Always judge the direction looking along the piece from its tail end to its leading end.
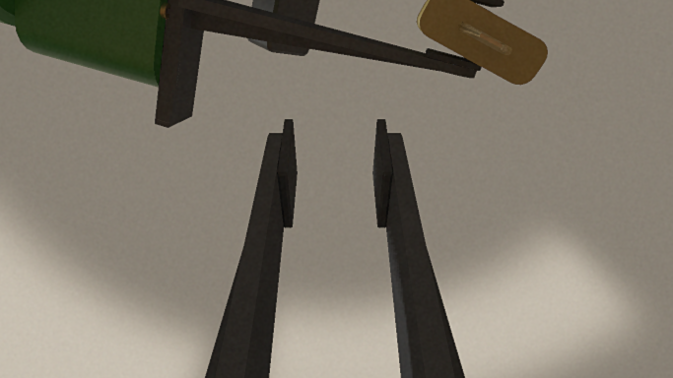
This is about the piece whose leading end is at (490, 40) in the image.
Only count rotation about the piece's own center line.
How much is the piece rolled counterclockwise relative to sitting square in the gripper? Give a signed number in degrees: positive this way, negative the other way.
+13.6
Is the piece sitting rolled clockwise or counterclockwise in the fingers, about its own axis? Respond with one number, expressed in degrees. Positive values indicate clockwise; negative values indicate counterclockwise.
-13.6
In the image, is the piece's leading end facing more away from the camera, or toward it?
toward
